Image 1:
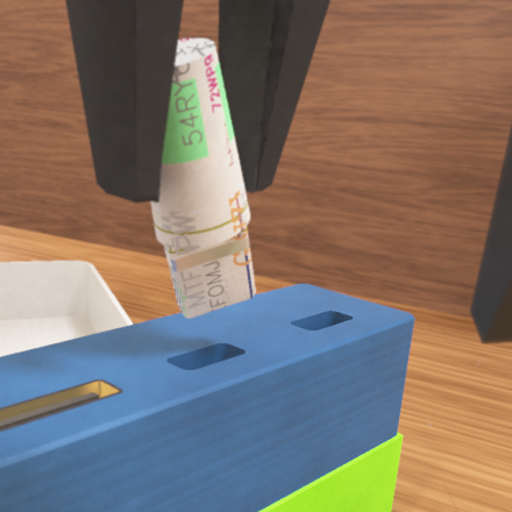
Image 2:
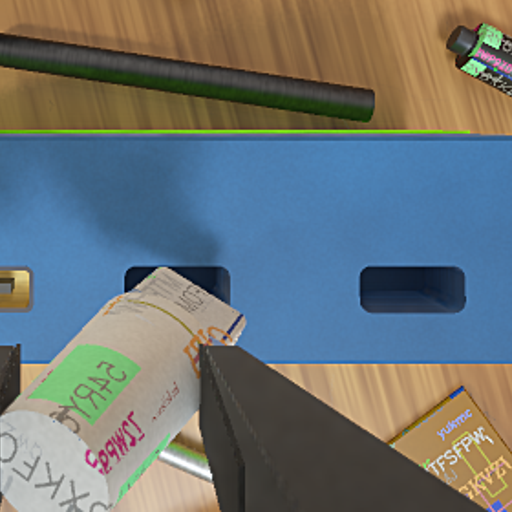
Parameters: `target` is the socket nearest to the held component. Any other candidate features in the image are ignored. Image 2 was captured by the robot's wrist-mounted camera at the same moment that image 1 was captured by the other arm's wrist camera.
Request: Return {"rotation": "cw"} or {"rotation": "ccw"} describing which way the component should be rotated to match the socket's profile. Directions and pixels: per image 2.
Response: {"rotation": "ccw"}
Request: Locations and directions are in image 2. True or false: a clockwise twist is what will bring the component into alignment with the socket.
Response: False
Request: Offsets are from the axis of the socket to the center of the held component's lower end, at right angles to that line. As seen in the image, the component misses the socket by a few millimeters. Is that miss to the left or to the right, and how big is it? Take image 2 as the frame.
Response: To the right, 2.5 mm
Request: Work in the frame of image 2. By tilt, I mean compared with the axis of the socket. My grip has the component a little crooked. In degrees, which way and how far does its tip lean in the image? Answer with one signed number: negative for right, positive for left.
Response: -23°
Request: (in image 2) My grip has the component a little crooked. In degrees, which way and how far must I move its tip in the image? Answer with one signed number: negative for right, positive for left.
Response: 23°
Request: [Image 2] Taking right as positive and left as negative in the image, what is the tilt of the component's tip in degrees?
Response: 23°
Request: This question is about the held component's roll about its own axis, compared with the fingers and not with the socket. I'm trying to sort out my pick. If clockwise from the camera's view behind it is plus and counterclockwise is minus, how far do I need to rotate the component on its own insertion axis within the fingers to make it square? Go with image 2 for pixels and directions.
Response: -25°
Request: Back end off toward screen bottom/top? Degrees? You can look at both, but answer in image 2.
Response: Toward screen bottom, 7°
